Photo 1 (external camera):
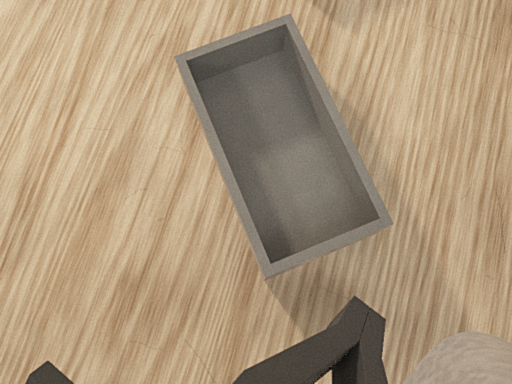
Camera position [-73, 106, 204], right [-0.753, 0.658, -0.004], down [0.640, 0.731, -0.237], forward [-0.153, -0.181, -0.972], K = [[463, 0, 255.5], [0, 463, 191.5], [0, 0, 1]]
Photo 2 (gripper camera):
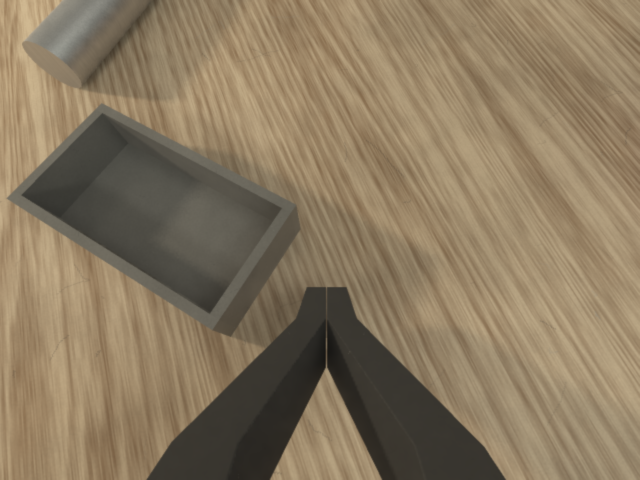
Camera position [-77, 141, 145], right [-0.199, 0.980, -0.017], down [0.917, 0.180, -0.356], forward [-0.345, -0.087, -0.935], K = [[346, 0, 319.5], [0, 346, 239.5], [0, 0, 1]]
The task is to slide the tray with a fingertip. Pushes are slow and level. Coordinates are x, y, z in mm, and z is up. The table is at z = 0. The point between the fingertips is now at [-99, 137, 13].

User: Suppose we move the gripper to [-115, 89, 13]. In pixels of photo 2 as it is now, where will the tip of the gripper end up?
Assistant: [217, 246]

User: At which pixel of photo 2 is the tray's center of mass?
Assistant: [166, 218]

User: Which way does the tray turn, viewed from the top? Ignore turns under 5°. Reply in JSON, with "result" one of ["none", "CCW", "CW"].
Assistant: {"result": "none"}
